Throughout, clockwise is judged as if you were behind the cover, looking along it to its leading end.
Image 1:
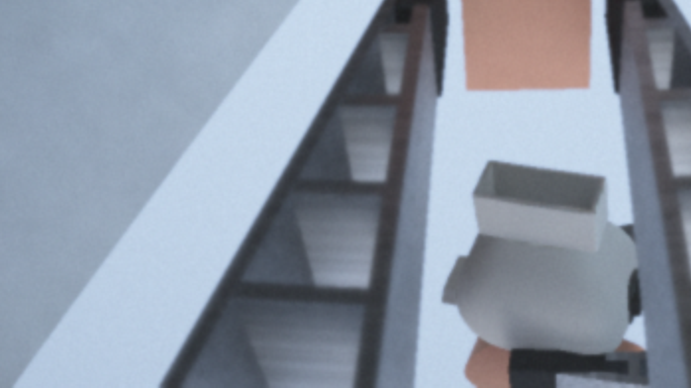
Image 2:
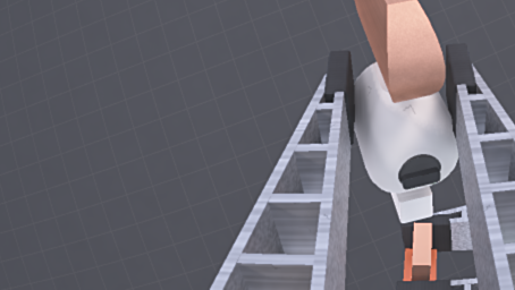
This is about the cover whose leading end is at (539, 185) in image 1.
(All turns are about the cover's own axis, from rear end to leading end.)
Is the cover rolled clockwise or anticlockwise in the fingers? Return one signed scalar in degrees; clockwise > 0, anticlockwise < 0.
-12.7
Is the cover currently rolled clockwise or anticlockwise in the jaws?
anticlockwise
